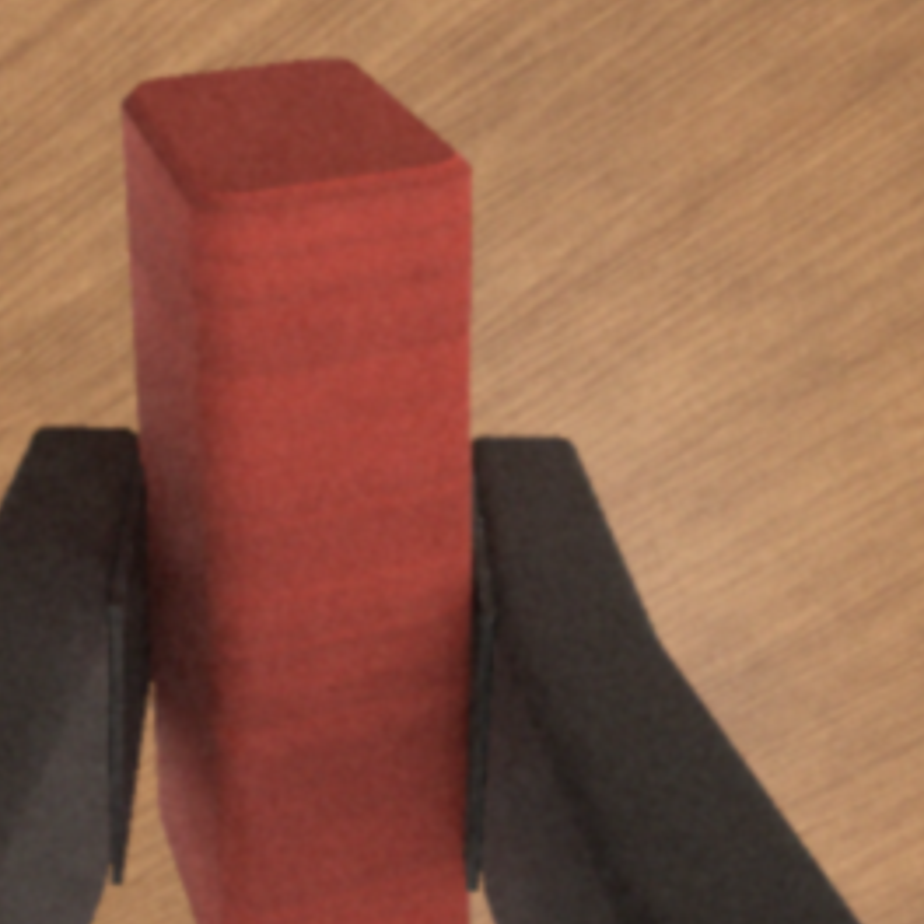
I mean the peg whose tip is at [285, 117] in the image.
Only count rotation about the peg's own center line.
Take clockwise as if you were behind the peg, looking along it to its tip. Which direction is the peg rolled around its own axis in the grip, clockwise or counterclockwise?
clockwise
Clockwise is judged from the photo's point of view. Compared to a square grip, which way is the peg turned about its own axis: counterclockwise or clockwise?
counterclockwise
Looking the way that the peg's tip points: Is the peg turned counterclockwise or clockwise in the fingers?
clockwise
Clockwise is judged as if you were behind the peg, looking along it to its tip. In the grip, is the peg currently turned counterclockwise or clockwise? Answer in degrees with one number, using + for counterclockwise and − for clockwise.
-18
